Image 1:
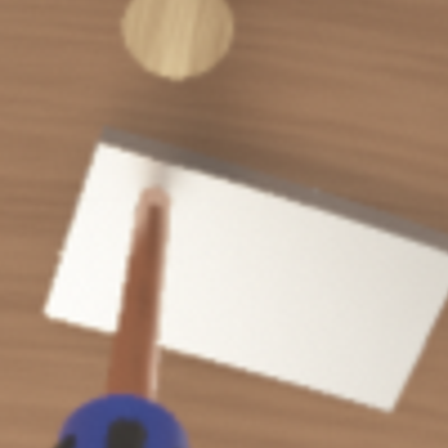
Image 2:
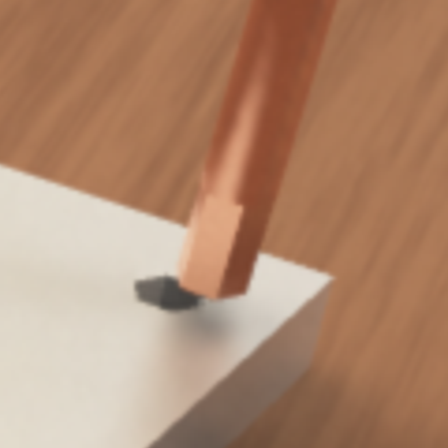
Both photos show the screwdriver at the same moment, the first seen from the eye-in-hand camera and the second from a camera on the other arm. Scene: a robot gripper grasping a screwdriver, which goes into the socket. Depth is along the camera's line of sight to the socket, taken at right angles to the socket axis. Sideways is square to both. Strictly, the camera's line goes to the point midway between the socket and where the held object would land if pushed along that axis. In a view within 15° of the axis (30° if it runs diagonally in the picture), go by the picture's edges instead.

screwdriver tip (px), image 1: (154, 200)
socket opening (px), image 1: (150, 212)
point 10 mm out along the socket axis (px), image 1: (148, 235)
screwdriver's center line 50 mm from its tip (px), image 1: (138, 324)
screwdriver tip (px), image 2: (209, 285)
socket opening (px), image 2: (169, 293)
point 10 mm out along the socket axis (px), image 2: (190, 197)
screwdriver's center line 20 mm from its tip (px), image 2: (268, 86)
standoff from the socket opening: 2.1 mm
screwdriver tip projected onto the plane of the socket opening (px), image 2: (205, 305)
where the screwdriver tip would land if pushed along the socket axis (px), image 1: (154, 195)

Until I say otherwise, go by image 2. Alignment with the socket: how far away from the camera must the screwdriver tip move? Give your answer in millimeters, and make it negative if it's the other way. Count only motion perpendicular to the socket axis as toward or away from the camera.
0.9

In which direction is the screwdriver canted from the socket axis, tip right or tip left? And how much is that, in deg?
left, 3 degrees

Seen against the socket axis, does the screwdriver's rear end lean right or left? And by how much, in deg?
right, 3 degrees
